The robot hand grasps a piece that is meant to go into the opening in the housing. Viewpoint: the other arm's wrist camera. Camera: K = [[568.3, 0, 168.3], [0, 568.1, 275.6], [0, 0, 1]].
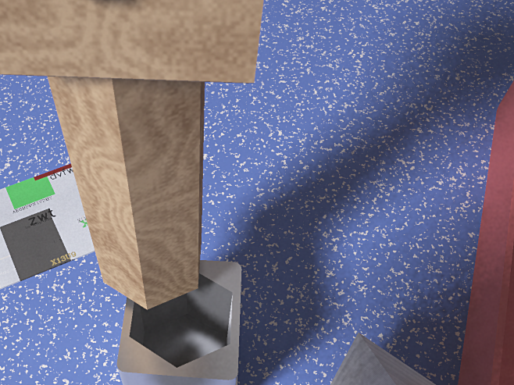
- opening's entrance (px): (181, 314)
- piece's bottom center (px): (153, 262)
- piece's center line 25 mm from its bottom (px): (148, 218)
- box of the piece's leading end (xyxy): [104, 221, 201, 306]
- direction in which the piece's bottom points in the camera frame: [0.04, 0.51, 0.86]
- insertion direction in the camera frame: [0.04, 0.51, 0.86]
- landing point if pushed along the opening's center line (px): (154, 268)
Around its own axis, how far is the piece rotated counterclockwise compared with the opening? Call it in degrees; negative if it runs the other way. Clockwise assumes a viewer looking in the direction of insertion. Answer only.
0
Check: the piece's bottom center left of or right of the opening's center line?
left
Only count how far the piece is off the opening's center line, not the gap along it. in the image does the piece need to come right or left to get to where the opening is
right
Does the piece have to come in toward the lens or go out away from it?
in
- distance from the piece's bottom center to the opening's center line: 20.4 mm
